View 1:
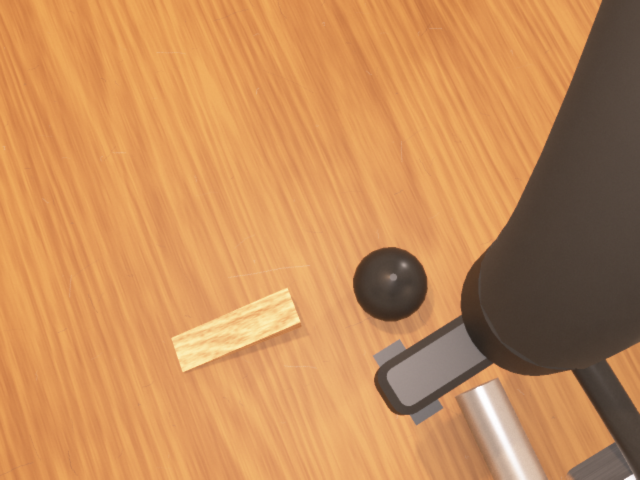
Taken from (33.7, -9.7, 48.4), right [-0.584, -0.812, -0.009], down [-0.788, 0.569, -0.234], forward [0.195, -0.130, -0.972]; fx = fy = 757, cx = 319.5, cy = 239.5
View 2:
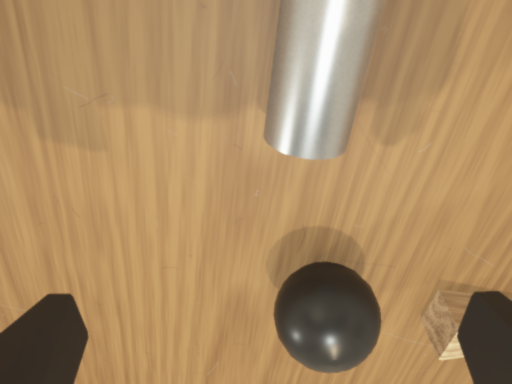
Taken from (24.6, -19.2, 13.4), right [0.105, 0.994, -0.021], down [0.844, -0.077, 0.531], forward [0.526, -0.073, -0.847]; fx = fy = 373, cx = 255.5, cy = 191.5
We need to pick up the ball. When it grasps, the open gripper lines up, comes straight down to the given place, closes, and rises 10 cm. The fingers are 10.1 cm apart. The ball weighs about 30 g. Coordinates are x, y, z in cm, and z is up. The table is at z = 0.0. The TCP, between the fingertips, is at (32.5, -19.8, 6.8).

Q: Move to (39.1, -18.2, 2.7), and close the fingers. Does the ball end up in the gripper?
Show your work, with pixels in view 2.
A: Open fingertips: (204, 338) and (432, 337)
Their height above the table: 2.7 cm
Way in: clear.
The fingers overlap it by 1.9 cm from their tips.
Width at the pads: 4.4 cm
Once gripped, the pads press on it about 10° from head-on.
Weight: about 30 g
Center of mass: (326, 315), 1.0 cm horizontally from the middle of where it's gripped
The pads can hold that.
Answer: Yes.

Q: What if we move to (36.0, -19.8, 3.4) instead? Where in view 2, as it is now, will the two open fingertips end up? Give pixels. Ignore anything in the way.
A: (147, 304) and (407, 302)

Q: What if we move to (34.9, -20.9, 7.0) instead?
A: (69, 376) and (413, 377)
